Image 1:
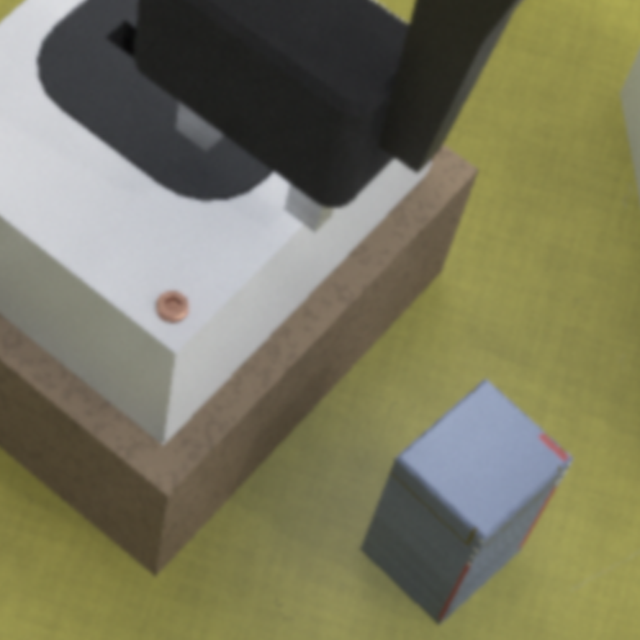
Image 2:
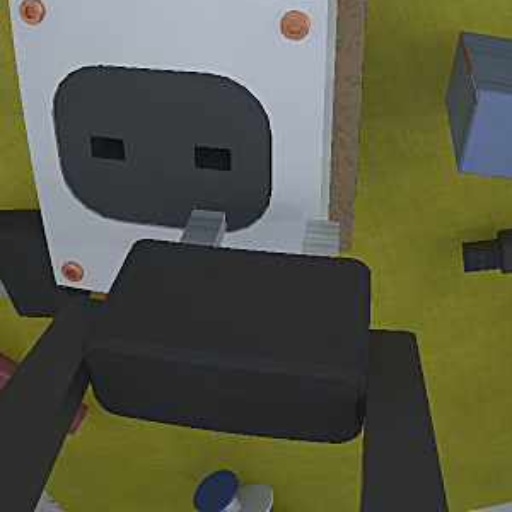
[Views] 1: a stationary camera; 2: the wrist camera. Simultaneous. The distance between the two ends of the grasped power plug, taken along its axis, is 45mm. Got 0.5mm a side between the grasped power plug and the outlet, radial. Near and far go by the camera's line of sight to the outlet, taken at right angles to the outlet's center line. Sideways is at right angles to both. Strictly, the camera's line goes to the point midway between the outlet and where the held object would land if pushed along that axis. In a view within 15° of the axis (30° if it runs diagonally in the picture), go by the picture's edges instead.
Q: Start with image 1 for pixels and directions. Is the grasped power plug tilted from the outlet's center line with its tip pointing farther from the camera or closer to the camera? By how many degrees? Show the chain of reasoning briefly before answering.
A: Tip at [252, 174]
30 mm back along its center line: [272, 61]
If it were straight, that would be at [272, 61]
The difference has a component of 0.0 px farther from the camera
At about 5.72 px/mm, that's 0.0 / 5.72 = 0.0 mm
Its back end leans asin(0.0 / 30) = 0° that way
=> 0°
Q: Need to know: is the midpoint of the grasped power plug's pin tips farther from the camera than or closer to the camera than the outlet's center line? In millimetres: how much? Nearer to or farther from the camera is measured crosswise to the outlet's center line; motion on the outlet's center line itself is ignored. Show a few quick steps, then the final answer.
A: Image 1: tip at [252, 174], outlet at [182, 78]
Image 2: tip at [266, 223], outlet at [159, 153]
Let g be the gap along the axis, d the offset away from image 1's camera, and s the offset to the right in image 1
s ≈ 13.4 mm
In image 1 it looks -13.6 mm out along the axis: 0.58 g + 0.82 d - 0.03 s = -13.6
In image 2 it looks 1.2 mm out along the axis: 0.57 g - 0.37 d - 0.74 s = 1.2
Solving: g = 6.2 mm, d = -20.5 mm
=> closer, 20.5 mm
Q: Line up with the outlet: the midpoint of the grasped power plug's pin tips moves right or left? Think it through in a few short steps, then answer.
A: Tip at [252, 174], outlet at [182, 78]
Gap along the axis ≈ 6.1 mm
Pushed straight in, it lands at [249, 194]
Its miss has a component of 82.7 px right
Scale that way ≈ 6.19 px/mm
Offset = 82.7 / 6.19 = 13.4 mm
=> left
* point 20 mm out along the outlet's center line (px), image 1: [190, 3]
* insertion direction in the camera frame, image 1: [-0.03, 0.44, 0.90]
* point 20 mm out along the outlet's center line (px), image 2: [126, 209]
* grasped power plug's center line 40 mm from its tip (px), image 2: [226, 375]
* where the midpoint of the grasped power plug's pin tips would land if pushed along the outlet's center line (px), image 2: [270, 205]
